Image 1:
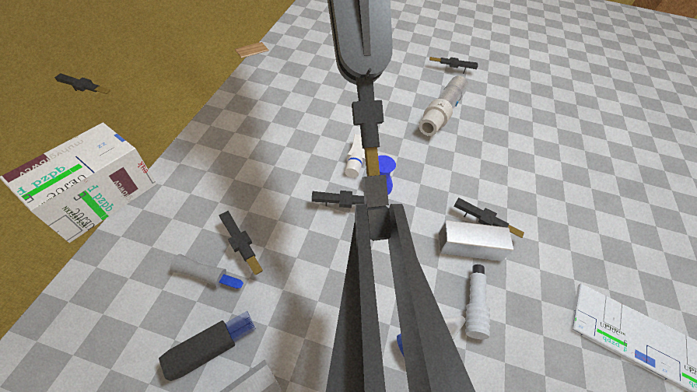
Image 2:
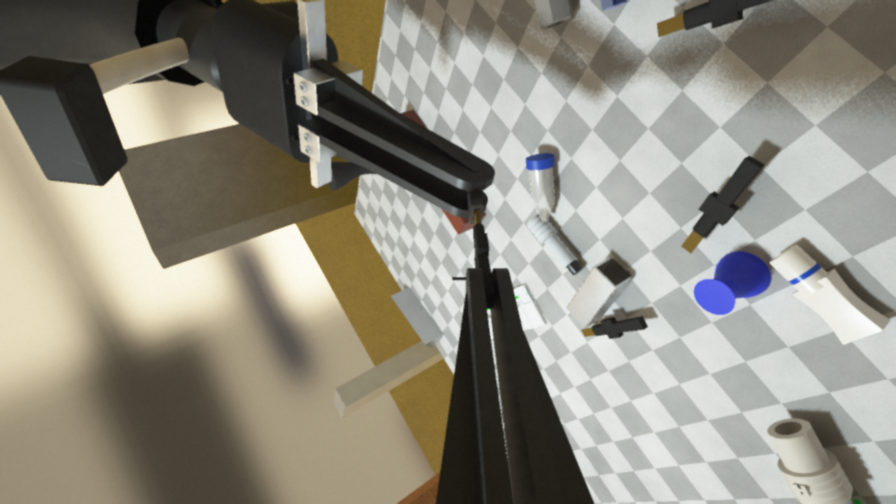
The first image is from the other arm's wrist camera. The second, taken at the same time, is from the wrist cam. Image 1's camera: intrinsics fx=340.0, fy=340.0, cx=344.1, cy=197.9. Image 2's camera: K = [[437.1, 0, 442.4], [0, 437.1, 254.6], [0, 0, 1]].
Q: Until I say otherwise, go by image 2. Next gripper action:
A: It's lined up and straight, so push it straight in.
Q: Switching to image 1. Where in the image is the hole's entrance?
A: (373, 176)
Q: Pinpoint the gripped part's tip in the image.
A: (373, 175)
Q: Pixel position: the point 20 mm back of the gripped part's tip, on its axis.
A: (369, 132)
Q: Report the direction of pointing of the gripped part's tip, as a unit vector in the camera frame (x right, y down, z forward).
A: [0.10, 1.00, 0.01]
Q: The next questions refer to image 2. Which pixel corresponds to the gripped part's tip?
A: (476, 215)
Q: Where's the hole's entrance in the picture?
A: (476, 214)
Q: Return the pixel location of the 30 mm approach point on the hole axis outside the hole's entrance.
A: (481, 255)
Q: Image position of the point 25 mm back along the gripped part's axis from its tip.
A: (480, 247)
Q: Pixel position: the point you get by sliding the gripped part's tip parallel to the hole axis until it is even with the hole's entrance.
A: (476, 214)
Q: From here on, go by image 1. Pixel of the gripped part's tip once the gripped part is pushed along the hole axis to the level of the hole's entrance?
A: (373, 176)
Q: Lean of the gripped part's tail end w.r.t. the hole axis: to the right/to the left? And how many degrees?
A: 0°
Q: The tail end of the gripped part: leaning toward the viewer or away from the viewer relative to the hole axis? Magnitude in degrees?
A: 0°
